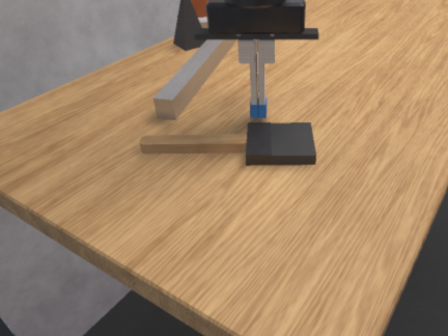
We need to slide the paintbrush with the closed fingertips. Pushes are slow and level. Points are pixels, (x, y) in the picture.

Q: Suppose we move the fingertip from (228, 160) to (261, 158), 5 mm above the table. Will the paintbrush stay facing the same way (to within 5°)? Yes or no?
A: No
